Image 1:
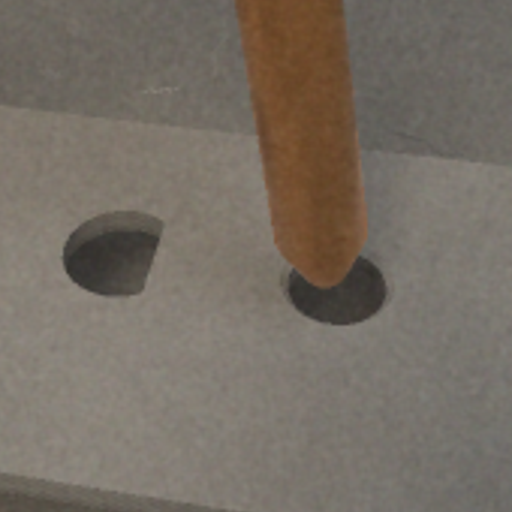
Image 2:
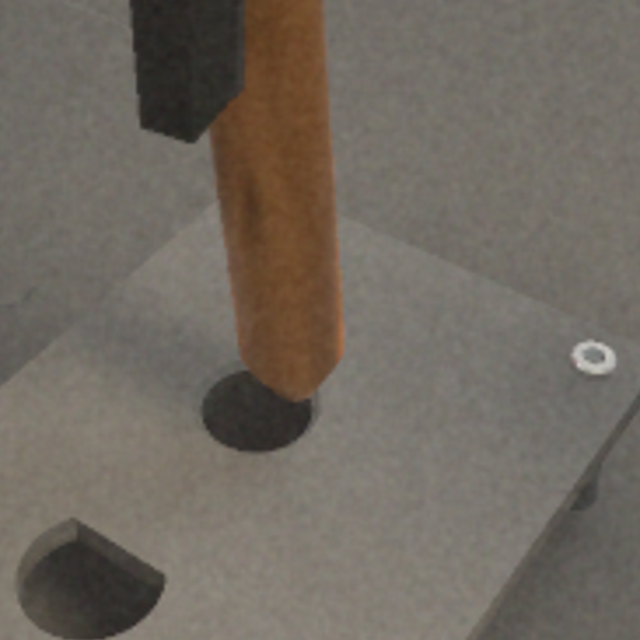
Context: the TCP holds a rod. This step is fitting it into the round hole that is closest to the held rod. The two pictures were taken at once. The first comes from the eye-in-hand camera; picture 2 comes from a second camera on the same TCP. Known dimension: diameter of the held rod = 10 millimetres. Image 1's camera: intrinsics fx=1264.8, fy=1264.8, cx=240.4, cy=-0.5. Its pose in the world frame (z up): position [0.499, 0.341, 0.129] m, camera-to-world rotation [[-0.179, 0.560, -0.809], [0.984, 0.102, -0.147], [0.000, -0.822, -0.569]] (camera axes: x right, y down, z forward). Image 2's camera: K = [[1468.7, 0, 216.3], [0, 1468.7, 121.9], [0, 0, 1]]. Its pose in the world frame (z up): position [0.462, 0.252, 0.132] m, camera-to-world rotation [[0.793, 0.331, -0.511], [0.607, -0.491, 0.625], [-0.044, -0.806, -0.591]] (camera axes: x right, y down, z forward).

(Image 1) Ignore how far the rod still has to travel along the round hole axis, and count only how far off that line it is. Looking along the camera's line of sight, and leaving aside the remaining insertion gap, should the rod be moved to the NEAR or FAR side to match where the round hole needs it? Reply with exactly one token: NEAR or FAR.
FAR
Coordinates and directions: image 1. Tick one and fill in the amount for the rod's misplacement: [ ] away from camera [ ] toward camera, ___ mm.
Toward camera, 5.5 mm
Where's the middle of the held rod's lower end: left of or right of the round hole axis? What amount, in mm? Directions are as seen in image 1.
1.3 mm left
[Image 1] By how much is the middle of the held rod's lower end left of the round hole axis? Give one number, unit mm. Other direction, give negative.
1.3
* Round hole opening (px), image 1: (337,281)
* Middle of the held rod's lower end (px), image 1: (326,271)
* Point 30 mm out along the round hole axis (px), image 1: (350,75)
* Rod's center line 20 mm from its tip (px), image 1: (307,132)
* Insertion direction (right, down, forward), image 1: [0.00, 0.82, 0.57]
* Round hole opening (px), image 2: (256,403)
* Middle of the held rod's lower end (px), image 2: (295,381)
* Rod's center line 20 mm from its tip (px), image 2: (281,243)
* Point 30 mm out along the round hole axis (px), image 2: (247,172)
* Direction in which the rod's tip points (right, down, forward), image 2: [0.10, 0.73, 0.68]
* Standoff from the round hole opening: 7.3 mm
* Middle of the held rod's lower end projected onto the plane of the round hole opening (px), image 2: (296,433)
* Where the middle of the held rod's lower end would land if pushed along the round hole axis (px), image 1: (323,317)
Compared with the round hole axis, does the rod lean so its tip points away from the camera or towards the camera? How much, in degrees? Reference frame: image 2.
7° away
